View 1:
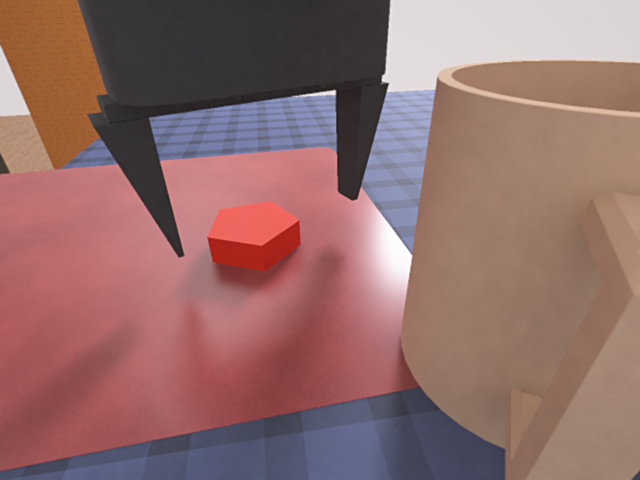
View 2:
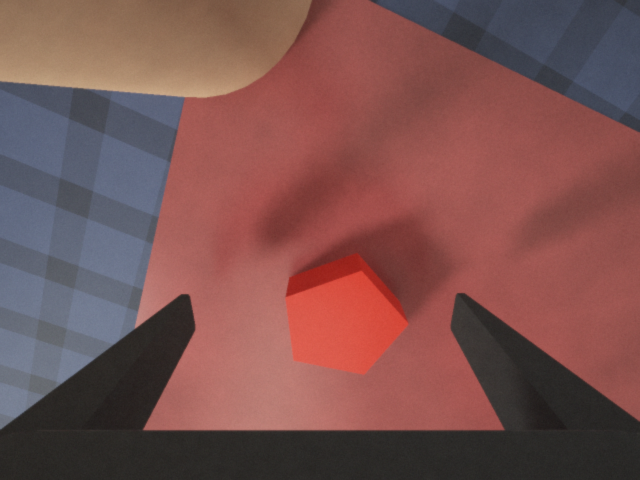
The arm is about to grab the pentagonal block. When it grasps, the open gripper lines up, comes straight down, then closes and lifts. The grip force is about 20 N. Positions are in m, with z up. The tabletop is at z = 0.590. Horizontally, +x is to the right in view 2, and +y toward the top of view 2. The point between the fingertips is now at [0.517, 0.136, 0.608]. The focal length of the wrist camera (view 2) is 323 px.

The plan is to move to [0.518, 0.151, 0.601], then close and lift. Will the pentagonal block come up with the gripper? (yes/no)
no

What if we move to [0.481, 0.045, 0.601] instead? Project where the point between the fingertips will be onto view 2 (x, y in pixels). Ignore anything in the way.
[247, 459]

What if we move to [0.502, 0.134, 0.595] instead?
[282, 297]

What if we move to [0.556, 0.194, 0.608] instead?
[453, 144]

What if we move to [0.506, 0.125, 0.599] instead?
[292, 321]

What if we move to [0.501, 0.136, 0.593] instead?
[281, 289]
